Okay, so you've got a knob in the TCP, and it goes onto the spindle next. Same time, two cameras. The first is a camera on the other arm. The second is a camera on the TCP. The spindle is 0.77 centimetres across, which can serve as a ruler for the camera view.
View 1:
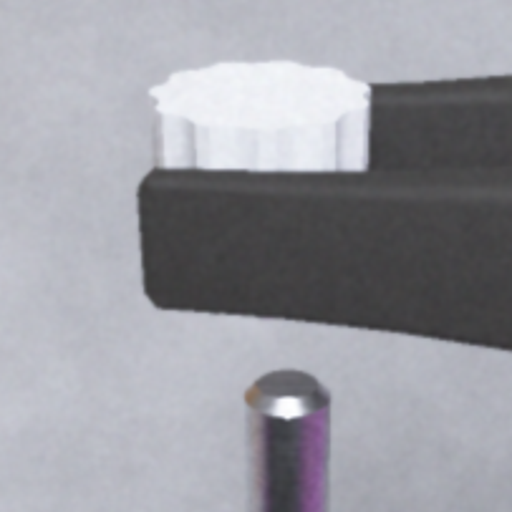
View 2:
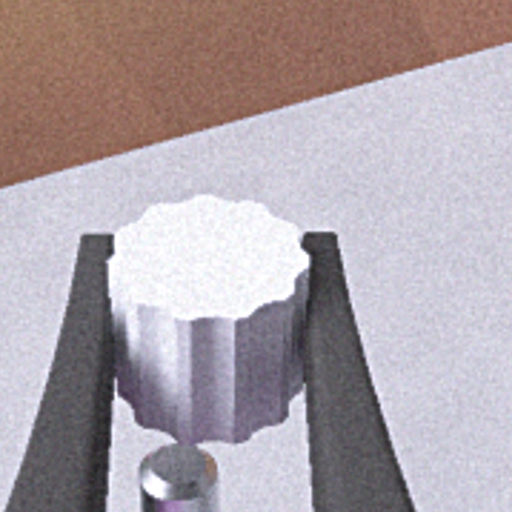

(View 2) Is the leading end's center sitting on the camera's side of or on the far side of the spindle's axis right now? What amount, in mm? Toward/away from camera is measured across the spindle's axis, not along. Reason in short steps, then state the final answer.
View 2: leading end at (209, 379), spindle at (178, 463)
View 1: leading end at (262, 274), spindle at (287, 383)
Let g be the gap along the axis, d the offset away from view 2's camera, and s the offset to the right in view 2
s ≈ 3.1 mm
In view 2 it looks 7.7 mm out along the axis: 0.69 g + 0.72 d - 0.01 s = 7.7
In view 1 it looks -2.1 mm across the axis (right is positive): -1.0 d + 0.09 s = -2.1
Solving: g = 8.7 mm, d = 2.4 mm
Final answer: 2.4 mm to the far side
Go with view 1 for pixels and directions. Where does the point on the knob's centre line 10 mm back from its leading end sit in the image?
(261, 156)
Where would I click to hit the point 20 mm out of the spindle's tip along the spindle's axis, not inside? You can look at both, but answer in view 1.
(287, 153)
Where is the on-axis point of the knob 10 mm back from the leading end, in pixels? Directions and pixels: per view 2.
(208, 298)
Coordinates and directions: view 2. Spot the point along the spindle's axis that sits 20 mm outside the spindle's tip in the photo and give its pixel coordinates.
(174, 304)
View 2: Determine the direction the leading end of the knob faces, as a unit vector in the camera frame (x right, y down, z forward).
[0.01, 0.77, 0.64]
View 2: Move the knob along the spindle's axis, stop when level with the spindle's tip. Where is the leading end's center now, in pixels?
(209, 444)
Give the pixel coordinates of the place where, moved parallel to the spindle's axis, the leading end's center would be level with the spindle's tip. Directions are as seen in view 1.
(263, 366)
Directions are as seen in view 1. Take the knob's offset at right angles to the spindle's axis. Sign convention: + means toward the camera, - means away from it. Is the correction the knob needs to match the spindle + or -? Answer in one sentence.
The correction is +.
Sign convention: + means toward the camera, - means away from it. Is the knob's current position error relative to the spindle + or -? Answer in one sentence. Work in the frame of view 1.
The error is -.
